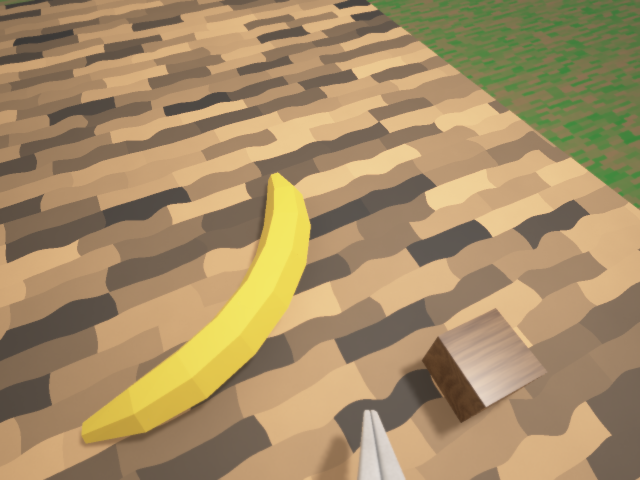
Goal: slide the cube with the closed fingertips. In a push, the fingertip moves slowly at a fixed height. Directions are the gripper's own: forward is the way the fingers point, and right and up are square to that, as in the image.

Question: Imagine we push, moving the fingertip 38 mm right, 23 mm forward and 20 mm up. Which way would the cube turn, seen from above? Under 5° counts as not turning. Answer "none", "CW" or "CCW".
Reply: CW

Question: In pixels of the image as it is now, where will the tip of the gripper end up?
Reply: (450, 345)

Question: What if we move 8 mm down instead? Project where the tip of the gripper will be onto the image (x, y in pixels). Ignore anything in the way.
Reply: (368, 435)

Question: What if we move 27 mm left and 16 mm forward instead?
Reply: (303, 390)

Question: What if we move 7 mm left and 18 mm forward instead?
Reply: (348, 389)

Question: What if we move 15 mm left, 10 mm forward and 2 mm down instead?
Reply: (332, 405)
